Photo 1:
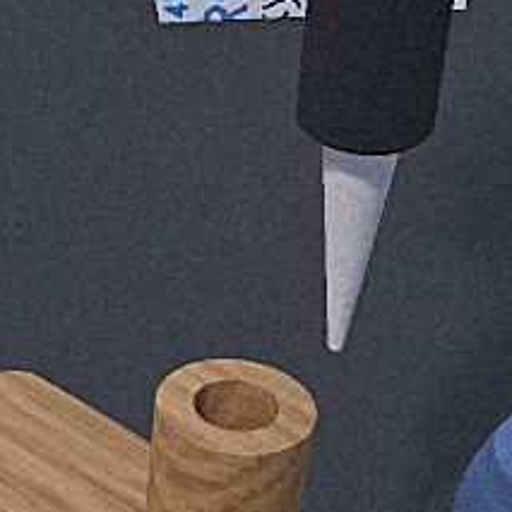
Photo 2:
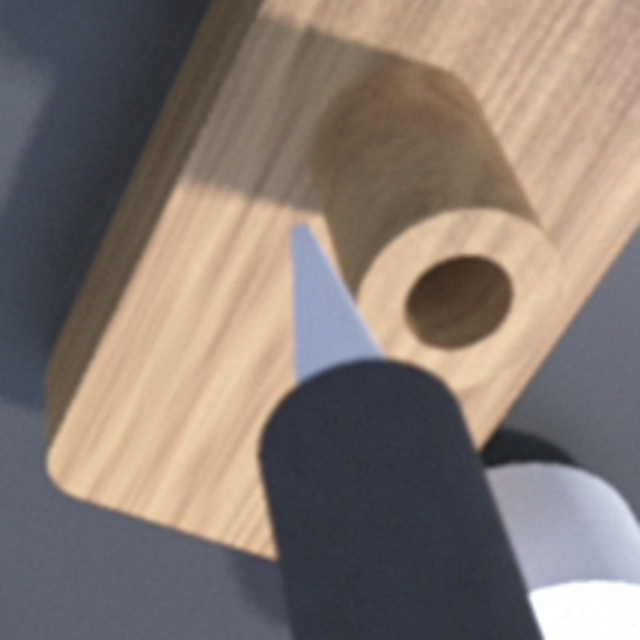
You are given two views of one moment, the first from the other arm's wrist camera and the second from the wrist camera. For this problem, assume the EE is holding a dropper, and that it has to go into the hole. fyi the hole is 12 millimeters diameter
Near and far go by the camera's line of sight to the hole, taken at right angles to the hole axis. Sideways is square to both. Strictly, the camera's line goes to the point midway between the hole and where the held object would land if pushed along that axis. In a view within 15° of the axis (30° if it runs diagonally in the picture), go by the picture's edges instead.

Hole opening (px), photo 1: [236, 405]
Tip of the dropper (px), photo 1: [335, 346]
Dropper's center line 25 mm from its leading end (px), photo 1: [354, 195]
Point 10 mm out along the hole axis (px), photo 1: [243, 346]
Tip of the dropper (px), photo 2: [300, 231]
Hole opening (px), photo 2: [458, 303]
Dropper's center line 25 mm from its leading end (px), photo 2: [339, 369]
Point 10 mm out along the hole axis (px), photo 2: [478, 352]
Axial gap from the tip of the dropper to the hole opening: 1.2 mm
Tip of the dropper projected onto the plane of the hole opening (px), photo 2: [299, 225]
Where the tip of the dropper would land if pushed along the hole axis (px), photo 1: [334, 353]
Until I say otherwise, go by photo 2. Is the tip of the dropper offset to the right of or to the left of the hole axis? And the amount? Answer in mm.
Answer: 13.0 mm left
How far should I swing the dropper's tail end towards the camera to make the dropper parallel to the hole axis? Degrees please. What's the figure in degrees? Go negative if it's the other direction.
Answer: 2.3
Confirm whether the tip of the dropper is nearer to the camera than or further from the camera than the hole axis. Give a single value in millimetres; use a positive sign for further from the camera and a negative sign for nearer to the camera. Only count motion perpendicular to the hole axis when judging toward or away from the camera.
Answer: -16.1
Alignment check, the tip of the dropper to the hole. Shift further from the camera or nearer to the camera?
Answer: Further
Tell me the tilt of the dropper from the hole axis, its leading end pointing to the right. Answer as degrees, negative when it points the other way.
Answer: -0.2
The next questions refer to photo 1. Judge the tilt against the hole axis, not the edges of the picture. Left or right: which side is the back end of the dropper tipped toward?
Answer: Left
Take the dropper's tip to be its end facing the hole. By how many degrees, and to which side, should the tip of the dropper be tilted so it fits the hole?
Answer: 2.2° to the left
